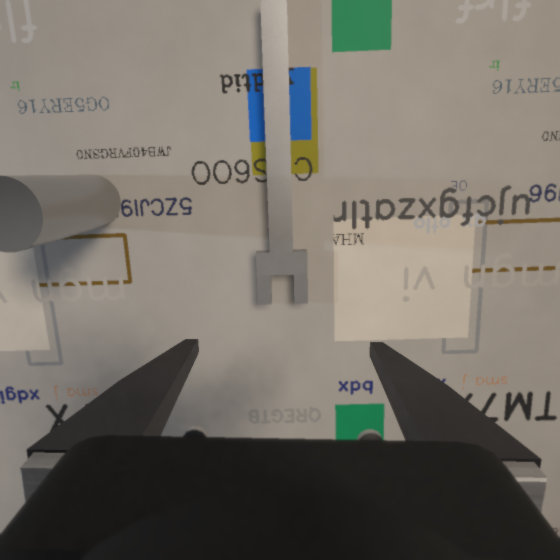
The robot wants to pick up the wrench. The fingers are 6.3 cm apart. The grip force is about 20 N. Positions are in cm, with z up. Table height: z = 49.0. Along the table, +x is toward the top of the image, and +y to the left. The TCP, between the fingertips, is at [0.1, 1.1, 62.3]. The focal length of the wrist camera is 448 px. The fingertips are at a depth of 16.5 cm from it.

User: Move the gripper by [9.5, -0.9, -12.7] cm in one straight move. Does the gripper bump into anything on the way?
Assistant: No.
